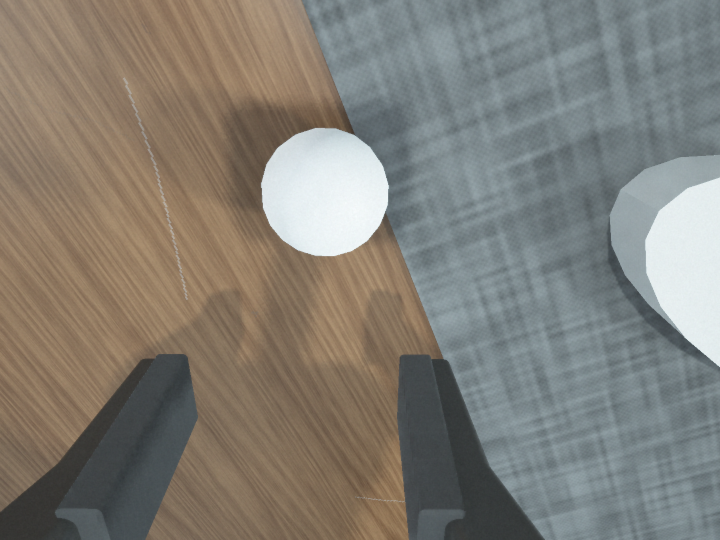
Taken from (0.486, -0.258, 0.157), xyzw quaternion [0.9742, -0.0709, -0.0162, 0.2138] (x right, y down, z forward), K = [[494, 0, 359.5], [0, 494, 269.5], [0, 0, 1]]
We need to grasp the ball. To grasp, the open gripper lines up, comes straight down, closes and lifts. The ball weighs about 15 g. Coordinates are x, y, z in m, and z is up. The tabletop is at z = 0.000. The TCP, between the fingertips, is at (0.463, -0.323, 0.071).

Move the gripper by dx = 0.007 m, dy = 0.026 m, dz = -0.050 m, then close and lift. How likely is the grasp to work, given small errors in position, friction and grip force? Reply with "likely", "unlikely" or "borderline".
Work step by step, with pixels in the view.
Open fingertips: (245, 199) and (400, 199)
Their height above the table: 0.021 m
Way in: clear.
The fingers overlap it by 0.015 m from their tips.
Width at the pads: 0.034 m
Once gripped, the pads press on it about 10° from head-on.
Weight: about 15 g
Center of mass: (325, 193), 0.001 m horizontally from the middle of where it's gripped
The pads can hold that.
Answer: likely

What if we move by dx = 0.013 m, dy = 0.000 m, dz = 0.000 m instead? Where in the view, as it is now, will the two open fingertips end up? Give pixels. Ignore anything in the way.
(250, 380) and (456, 380)

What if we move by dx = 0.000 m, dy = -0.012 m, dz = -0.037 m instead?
(244, 341) and (394, 341)

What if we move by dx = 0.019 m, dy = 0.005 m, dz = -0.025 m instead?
(289, 300) and (462, 300)

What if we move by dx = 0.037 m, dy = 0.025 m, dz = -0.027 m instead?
(346, 213) and (530, 213)

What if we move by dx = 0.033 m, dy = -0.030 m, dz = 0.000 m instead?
(364, 472) and (550, 473)

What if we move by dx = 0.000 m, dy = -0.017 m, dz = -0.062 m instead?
(263, 312) and (391, 313)

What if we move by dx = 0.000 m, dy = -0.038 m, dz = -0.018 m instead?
(251, 453) and (408, 454)

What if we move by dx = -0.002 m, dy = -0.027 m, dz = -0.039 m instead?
(249, 376) and (391, 376)
